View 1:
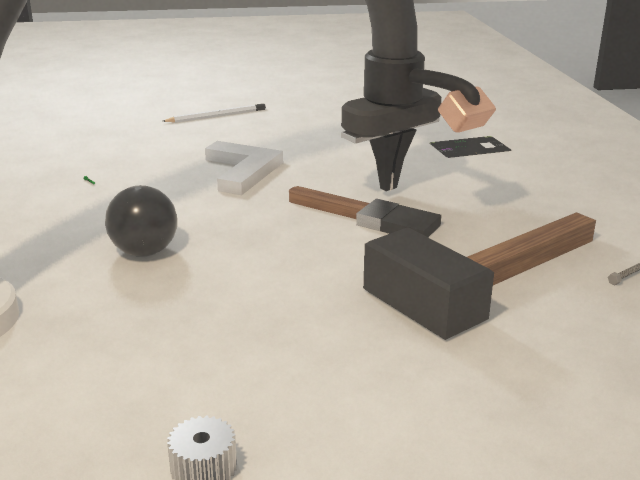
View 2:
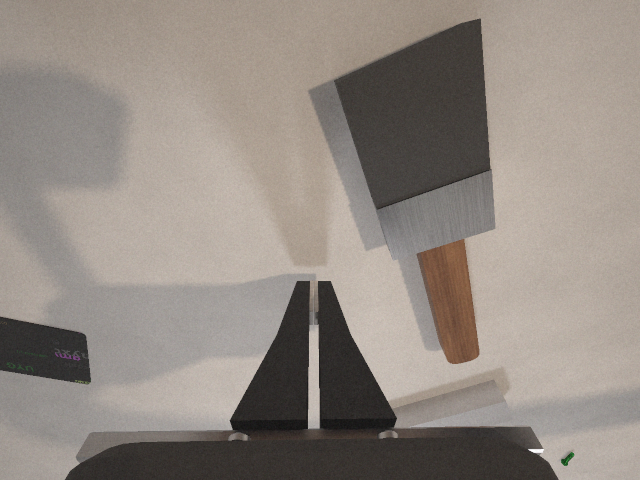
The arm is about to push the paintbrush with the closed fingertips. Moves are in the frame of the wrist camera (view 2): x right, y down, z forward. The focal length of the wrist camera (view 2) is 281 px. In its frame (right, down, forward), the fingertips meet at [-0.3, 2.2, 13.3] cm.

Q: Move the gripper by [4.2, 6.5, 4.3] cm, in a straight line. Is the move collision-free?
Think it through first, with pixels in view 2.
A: Path of the gripper's tip: [313, 286] to [382, 378]
Height above the table: 0.8 cm to 0.8 cm
Nothing is in the way.
Answer: Yes

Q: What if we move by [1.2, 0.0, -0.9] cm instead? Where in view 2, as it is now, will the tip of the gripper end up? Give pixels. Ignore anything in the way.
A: [341, 290]

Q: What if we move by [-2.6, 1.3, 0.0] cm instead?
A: [258, 314]
